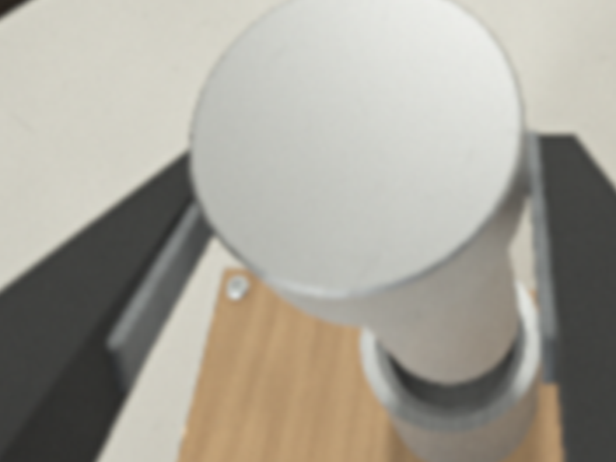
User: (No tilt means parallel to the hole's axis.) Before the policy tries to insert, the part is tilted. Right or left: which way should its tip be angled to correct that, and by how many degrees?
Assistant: Left, 3 degrees
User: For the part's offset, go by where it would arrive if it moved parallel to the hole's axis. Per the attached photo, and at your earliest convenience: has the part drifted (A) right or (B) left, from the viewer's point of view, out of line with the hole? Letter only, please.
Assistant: A
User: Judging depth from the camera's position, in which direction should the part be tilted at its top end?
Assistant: Away from the camera's position
